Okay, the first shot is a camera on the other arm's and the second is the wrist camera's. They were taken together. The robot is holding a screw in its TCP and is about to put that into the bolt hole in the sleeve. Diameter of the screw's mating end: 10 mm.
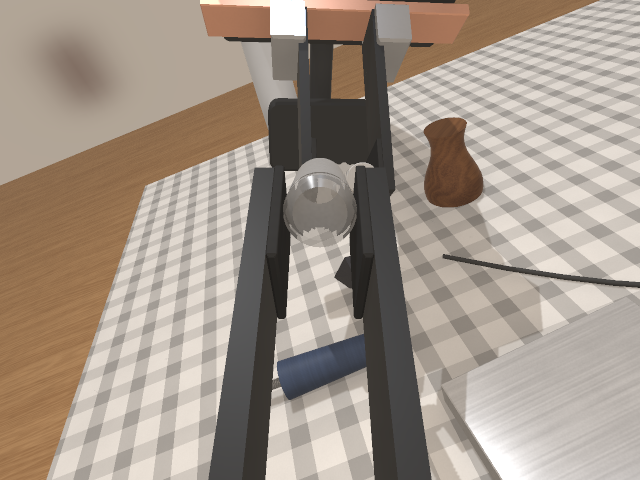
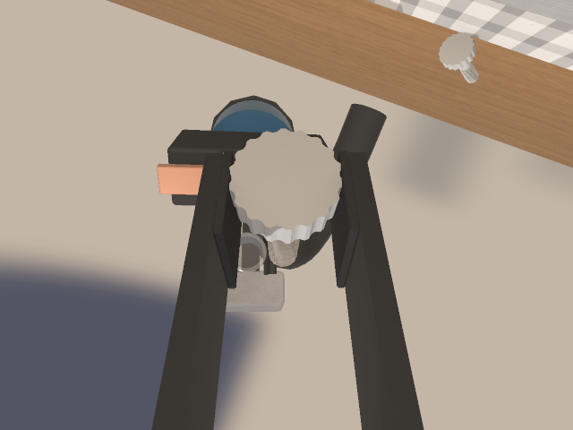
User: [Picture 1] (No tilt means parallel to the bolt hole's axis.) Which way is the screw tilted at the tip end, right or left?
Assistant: Right
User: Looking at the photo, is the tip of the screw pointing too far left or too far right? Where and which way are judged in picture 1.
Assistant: It's pointing too far right.
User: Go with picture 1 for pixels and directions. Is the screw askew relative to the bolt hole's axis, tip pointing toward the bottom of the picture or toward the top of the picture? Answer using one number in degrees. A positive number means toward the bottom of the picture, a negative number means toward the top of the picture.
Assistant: -14
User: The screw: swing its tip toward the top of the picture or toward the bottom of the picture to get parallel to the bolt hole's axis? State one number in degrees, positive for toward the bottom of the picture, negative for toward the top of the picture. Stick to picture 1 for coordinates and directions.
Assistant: 14
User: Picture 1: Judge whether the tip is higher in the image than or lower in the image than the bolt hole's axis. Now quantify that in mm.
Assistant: higher, 1 mm
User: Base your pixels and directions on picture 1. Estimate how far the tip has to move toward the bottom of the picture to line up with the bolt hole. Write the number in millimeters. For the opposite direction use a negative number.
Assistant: 1
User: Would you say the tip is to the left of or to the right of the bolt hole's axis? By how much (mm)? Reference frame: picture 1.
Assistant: right, 13 mm
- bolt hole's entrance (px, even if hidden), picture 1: (319, 183)
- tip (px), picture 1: (362, 178)
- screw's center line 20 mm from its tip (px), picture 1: (352, 185)
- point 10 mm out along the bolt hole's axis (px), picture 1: (319, 178)
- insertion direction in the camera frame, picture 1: [0.00, 0.28, -0.96]
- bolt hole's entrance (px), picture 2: (246, 252)
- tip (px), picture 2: (283, 253)
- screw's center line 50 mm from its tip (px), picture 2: (285, 184)
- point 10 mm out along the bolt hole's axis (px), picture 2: (246, 250)
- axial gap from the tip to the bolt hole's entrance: 5 mm
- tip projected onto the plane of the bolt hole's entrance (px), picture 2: (281, 254)
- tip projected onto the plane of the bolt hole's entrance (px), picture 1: (364, 181)
